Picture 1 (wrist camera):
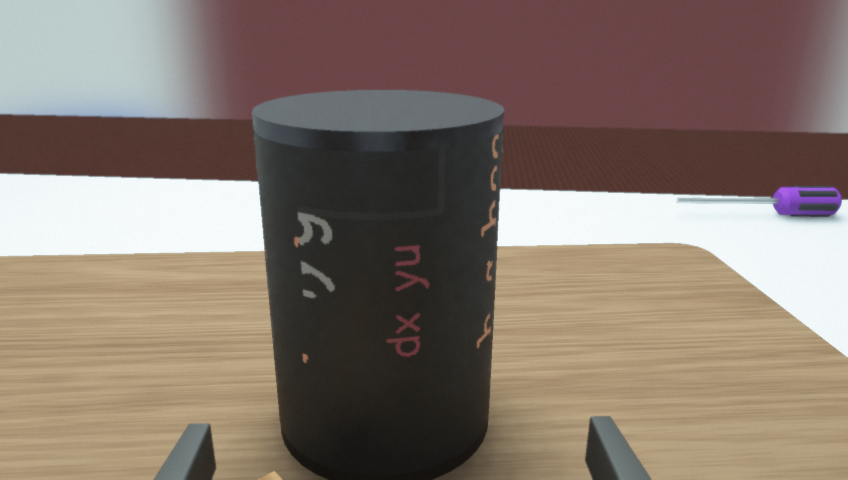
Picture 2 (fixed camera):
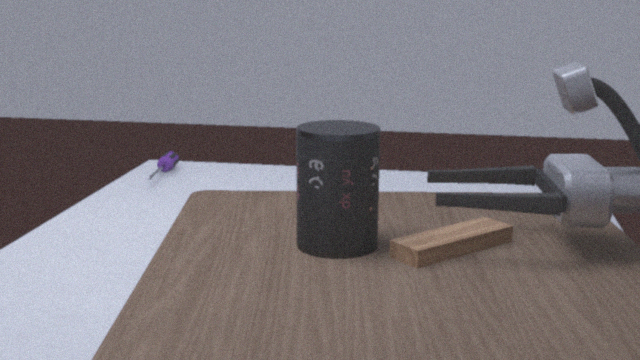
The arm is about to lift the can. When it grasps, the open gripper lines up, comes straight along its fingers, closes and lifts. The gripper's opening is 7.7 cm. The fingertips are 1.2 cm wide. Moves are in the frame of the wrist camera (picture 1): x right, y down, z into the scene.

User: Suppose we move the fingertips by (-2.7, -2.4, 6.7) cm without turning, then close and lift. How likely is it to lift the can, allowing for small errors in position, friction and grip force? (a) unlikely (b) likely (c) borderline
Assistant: a

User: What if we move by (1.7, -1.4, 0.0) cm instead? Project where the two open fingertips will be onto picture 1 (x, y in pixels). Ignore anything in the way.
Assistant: (298, 378) and (670, 372)

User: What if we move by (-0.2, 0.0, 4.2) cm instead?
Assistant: (256, 395) and (539, 391)

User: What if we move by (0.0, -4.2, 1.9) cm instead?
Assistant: (240, 239) and (567, 237)
